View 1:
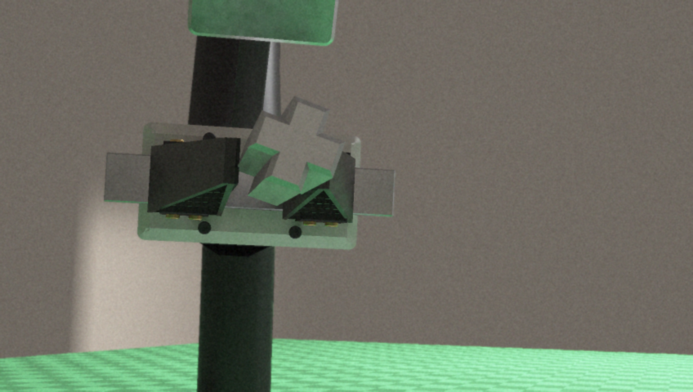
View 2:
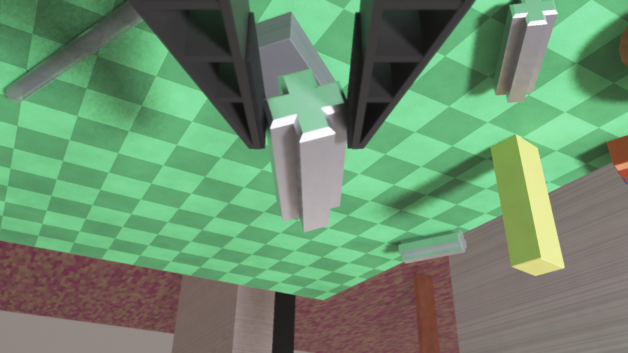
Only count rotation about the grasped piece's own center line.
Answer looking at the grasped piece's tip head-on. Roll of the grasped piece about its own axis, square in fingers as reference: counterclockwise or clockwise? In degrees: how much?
Clockwise, 17°

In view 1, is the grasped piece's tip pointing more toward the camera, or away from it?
Toward
